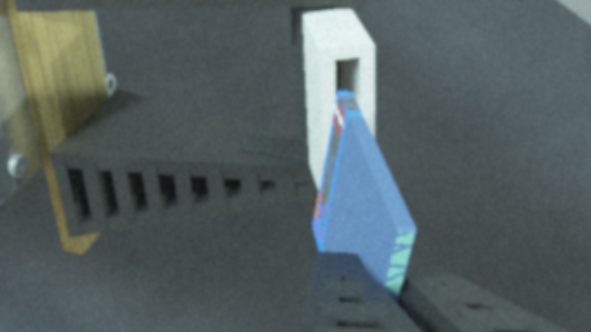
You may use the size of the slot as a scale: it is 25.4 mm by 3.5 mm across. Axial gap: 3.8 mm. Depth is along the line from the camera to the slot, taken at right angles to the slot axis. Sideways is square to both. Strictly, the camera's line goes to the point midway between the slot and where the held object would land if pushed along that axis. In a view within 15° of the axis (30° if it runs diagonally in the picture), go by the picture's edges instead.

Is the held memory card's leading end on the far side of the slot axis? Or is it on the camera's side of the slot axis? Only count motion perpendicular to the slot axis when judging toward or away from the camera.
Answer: far side
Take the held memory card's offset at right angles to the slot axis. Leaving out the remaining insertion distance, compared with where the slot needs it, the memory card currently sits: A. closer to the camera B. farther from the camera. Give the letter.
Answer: B
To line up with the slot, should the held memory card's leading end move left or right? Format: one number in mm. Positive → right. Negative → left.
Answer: 4
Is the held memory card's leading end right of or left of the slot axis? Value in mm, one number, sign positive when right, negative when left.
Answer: -4
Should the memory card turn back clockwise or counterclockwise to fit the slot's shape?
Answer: counterclockwise
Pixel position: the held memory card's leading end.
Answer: (331, 161)
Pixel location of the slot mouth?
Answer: (349, 134)
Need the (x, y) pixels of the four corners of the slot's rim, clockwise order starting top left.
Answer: (335, 60), (359, 57), (361, 200), (339, 202)
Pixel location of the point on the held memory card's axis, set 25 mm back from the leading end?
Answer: (370, 273)
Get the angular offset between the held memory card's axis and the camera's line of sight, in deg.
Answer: 35°
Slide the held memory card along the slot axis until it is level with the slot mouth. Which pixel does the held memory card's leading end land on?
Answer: (325, 148)
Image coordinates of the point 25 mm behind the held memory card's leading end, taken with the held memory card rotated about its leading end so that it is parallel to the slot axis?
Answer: (374, 272)
